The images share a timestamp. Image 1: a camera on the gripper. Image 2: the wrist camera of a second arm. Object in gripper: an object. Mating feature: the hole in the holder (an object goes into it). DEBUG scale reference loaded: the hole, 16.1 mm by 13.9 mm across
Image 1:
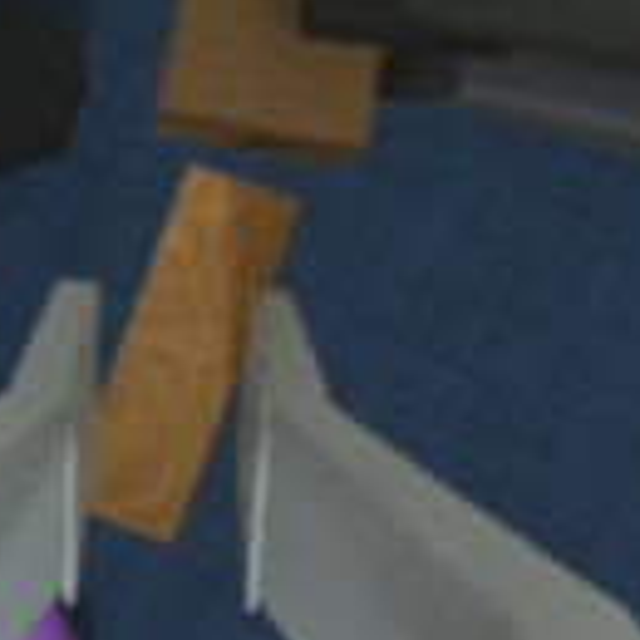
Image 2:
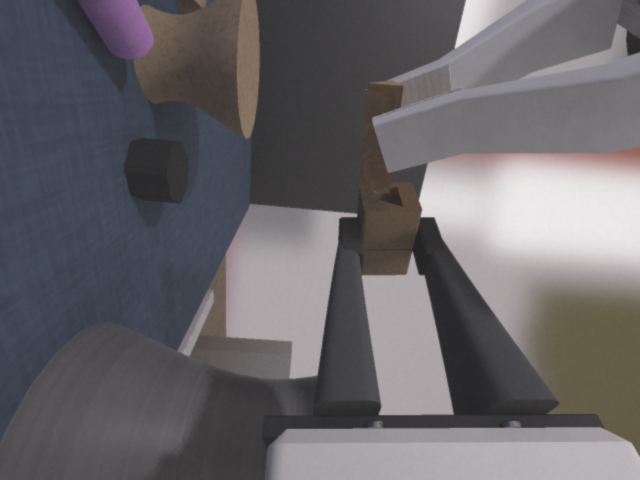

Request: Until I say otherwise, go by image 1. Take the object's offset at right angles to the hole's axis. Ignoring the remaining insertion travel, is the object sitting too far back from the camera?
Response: Yes.
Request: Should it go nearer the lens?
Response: Yes
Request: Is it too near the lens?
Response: No
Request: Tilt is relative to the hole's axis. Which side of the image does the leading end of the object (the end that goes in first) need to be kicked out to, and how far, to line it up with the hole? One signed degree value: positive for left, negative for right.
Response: 9.2°
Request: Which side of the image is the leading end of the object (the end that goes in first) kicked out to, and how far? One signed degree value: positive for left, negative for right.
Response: -9.2°
